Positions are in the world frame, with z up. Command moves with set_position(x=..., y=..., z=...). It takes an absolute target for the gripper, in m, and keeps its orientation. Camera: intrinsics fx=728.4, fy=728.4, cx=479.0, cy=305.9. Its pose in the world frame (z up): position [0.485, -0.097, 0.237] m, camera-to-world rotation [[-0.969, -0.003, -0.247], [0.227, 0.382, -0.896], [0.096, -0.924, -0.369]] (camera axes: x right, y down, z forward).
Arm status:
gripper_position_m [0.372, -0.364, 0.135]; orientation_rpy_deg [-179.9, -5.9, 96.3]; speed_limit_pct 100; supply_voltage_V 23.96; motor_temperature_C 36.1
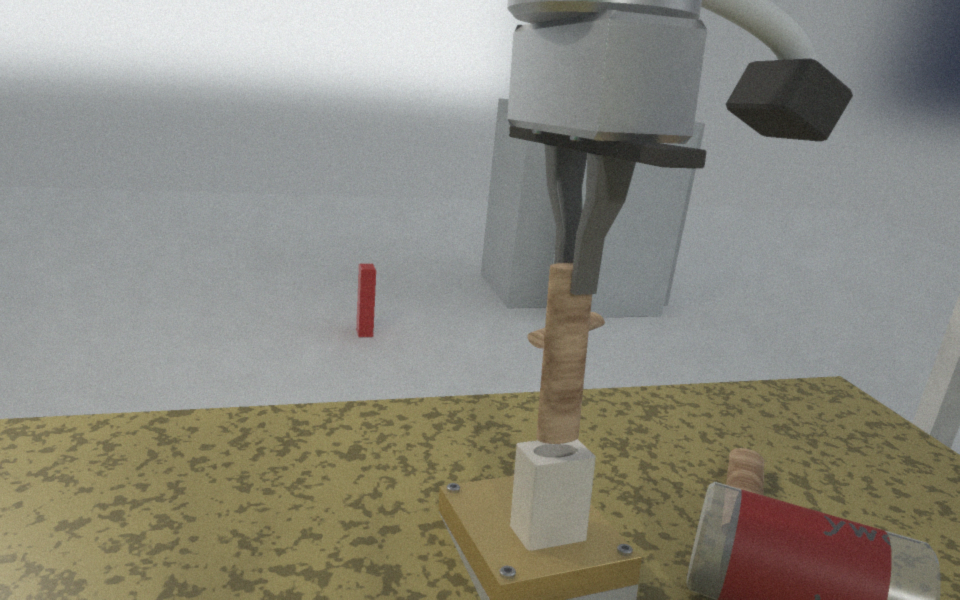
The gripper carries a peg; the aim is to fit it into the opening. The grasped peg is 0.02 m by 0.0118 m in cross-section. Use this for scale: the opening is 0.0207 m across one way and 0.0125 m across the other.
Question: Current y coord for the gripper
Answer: -0.364 m
